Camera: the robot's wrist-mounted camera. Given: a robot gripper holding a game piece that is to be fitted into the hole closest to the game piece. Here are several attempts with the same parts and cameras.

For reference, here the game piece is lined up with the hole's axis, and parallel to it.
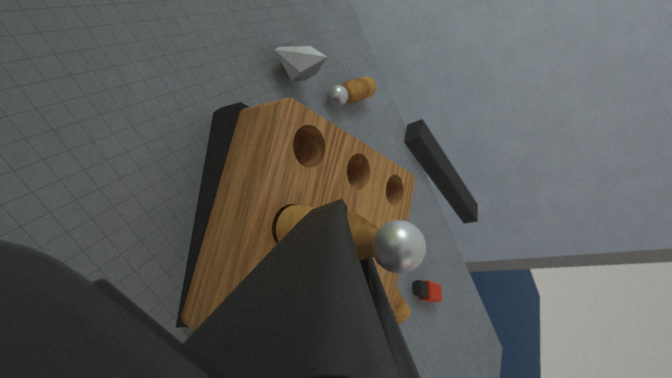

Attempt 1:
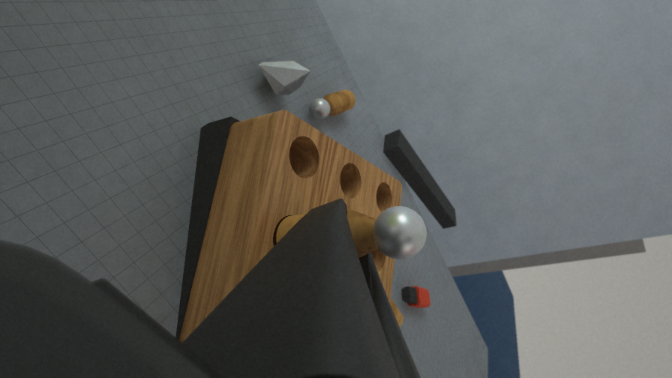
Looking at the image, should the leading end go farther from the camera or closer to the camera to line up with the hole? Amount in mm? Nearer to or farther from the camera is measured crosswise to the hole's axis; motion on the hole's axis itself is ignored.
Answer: 0.2 mm farther
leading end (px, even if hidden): (293, 237)
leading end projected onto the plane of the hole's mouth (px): (290, 237)
